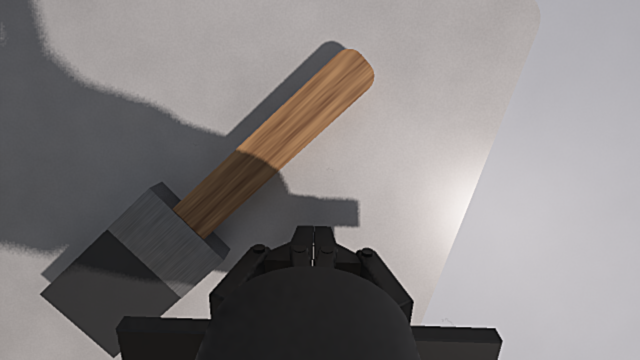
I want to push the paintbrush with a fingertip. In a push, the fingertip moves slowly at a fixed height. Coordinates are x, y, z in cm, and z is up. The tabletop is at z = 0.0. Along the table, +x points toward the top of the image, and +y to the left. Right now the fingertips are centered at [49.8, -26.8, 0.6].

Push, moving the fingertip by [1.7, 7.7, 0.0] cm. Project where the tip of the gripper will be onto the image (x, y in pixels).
[135, 201]

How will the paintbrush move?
It slides, and turns counterclockwise by about 20° (seen from above).
